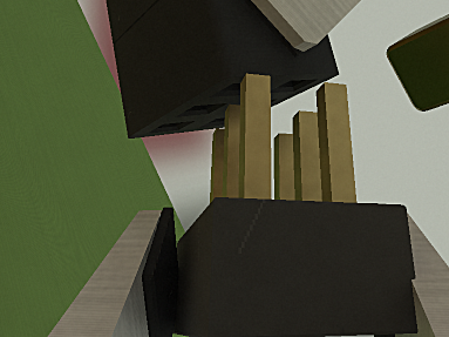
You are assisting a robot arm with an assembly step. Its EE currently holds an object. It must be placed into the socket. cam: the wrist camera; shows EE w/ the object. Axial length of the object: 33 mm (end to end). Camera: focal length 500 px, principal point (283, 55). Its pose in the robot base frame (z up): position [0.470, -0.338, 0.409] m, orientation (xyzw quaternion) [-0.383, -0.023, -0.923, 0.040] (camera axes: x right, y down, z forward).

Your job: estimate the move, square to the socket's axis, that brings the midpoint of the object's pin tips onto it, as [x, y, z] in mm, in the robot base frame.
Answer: [11.3, -3.2, 0.5]
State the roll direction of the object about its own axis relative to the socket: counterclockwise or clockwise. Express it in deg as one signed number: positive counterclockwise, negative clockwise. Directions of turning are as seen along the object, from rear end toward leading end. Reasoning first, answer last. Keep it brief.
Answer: Across its leading end, its midline runs from (227, 108) to (314, 115)
Matched to the socket, that would run from (233, 102) to (306, 121)
So it's rolled about 21° counterclockwise
=> 21
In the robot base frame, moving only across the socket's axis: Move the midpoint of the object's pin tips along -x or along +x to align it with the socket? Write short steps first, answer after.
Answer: Move right ≈ -7.4 mm, along [-0.64, 0.17, 0.75]
Move to the far side ≈ 9.1 mm, along [0.72, -0.21, 0.66]
x: -7.4 × -0.64 + 9.1 × 0.72 = 11.3 mm
=> +x
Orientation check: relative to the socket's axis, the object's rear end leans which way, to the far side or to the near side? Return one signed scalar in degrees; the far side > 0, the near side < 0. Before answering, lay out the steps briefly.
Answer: If it were straight, the object would be seen about 81° from end-on
It's seen about 69° from end-on
Its rear end leans 81 - 69 = 12° to the near side, so its leading end points to the far side
=> -12
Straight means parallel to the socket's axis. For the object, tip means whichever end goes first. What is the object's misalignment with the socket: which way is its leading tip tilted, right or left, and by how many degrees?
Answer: Right, 13 degrees
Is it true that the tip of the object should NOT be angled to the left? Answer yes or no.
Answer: no
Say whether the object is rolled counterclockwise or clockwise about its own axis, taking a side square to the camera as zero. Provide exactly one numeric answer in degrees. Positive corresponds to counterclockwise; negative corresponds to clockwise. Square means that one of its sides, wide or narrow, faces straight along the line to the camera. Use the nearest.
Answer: -16
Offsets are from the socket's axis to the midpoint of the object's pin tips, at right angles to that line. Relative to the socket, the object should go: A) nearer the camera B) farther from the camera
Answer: B
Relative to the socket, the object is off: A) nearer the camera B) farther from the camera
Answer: A
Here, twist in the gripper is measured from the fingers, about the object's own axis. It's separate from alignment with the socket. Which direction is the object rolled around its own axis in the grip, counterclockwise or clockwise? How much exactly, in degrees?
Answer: Clockwise, 16°
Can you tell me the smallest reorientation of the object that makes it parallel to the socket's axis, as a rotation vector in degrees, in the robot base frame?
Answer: [-16, 5, 0]
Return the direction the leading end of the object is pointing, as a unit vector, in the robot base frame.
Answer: [0.26, 0.92, 0.30]
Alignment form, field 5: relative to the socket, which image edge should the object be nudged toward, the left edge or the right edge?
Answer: Left edge
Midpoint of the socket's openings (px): (228, 107)
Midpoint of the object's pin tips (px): (272, 112)
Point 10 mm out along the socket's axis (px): (240, 160)
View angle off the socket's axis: 79°
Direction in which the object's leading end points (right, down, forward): [-0.02, -0.89, 0.46]
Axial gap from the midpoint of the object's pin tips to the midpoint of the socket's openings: 4.3 mm
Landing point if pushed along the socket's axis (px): (266, 88)
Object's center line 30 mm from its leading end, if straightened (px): (317, 299)
